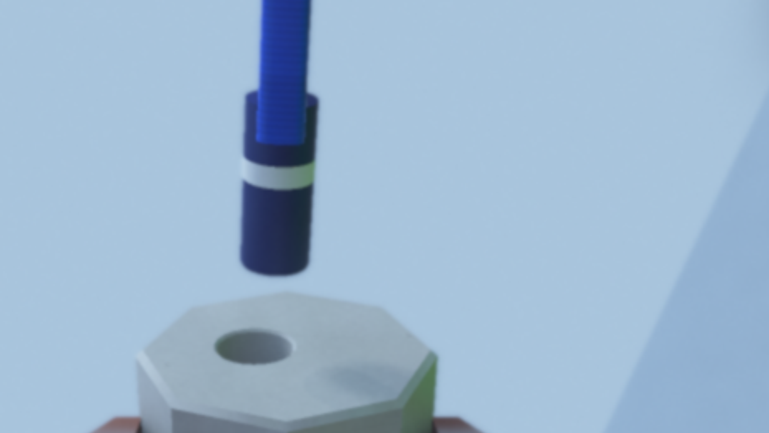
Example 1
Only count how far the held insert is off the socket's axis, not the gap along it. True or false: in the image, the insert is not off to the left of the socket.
True
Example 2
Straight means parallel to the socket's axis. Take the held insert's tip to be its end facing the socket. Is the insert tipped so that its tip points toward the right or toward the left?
Its tip points toward the left.
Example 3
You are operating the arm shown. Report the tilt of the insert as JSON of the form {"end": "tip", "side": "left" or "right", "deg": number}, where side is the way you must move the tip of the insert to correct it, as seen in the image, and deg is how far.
{"end": "tip", "side": "right", "deg": 3}
